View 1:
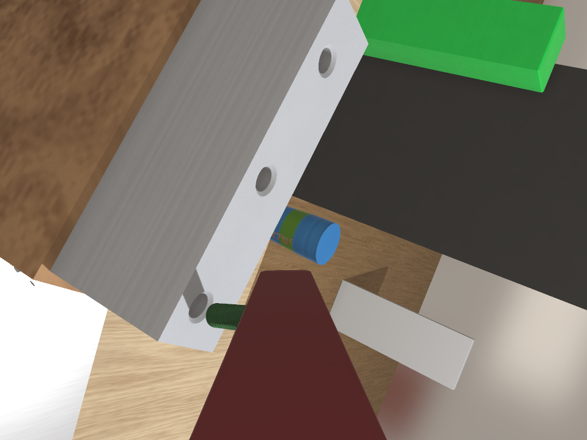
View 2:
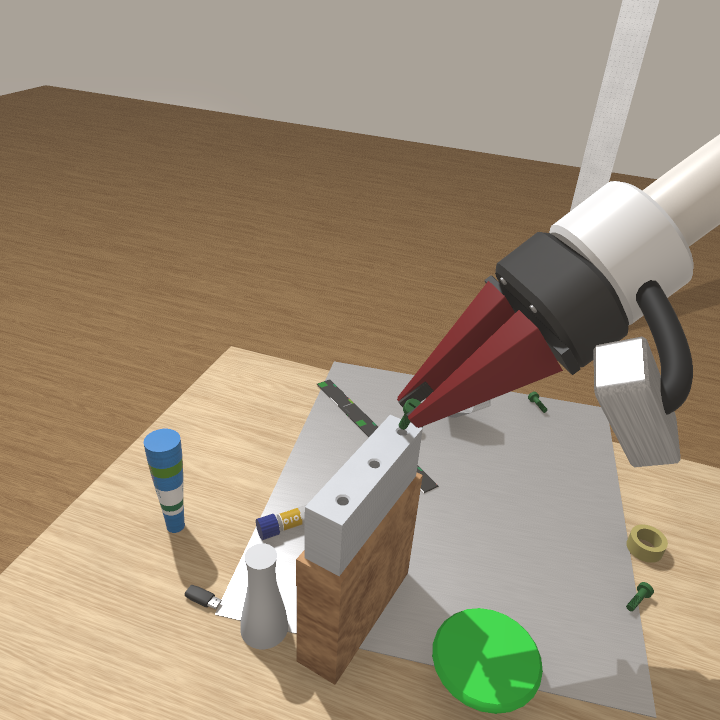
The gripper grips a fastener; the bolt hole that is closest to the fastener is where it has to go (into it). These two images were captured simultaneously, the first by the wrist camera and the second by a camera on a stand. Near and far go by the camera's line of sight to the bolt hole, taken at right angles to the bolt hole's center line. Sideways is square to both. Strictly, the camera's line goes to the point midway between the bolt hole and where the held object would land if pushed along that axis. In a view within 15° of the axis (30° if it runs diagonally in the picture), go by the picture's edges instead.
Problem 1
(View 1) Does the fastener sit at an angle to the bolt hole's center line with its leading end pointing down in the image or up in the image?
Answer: down
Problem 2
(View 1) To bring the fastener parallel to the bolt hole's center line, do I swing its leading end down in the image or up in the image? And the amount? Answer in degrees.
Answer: up, 14°
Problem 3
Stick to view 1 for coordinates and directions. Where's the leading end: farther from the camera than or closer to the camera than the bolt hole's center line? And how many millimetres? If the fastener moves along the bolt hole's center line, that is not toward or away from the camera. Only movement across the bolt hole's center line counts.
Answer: 0 mm
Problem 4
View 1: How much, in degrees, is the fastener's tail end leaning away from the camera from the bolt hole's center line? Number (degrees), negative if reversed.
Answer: -22
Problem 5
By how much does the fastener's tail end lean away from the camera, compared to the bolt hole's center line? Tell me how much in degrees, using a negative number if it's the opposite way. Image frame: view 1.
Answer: -22
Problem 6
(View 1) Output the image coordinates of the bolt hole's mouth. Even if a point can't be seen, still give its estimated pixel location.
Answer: [201, 307]
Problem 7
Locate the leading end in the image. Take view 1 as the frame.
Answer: [214, 315]
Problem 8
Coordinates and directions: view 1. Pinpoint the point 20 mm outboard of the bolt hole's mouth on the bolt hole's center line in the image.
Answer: [264, 343]
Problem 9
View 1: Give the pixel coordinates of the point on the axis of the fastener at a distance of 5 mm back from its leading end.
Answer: [227, 316]
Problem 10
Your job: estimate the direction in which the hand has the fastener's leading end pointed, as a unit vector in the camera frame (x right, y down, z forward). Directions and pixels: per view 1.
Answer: [-0.72, 0.06, 0.69]
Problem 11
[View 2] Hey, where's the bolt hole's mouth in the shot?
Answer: [402, 431]
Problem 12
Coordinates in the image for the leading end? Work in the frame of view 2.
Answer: [402, 425]
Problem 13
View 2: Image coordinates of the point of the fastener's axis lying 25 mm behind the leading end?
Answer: [413, 408]
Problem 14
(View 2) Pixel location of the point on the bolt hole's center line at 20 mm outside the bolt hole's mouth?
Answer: [405, 406]
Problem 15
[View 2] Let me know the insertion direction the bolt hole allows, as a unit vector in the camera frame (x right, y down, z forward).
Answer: [-0.06, 0.82, 0.56]
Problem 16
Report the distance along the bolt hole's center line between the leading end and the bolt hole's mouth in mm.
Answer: 5 mm
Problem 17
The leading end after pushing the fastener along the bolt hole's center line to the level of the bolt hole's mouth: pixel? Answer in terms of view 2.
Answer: [402, 431]
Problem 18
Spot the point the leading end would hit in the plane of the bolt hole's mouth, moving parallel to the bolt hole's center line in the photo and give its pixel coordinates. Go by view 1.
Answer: [201, 307]
